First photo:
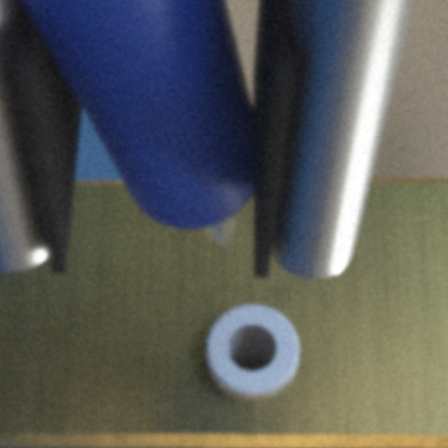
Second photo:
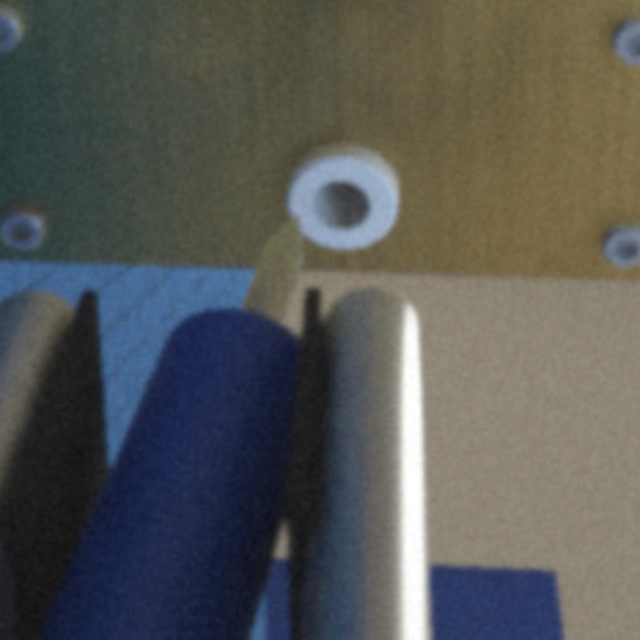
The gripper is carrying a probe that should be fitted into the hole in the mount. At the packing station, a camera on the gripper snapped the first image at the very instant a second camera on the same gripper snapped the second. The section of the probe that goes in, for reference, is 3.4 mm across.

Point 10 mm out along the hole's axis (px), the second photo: (331, 271)
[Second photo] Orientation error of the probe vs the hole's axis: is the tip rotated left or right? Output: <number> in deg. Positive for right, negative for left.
6
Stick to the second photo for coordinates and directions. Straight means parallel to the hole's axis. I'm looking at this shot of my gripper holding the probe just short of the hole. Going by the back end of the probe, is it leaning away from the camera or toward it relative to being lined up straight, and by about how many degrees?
Away from the camera, 3°
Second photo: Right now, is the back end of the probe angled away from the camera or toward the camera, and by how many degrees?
Away from the camera, 3 degrees
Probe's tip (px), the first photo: (225, 244)
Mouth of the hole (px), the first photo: (252, 347)
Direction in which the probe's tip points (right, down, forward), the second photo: [0.18, -0.44, 0.88]
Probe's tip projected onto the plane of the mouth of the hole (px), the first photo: (229, 287)
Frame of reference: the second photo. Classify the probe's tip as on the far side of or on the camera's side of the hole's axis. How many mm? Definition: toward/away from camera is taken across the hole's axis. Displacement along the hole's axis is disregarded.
Camera's side, 6.7 mm
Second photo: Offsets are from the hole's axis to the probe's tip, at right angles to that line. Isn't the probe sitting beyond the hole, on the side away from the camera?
No
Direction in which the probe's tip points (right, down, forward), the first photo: [0.15, 0.36, 0.92]
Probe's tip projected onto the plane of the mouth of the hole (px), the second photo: (311, 139)
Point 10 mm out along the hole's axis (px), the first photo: (251, 317)
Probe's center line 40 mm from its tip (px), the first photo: (143, 34)
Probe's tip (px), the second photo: (296, 217)
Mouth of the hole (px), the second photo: (341, 205)
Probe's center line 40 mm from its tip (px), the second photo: (160, 601)
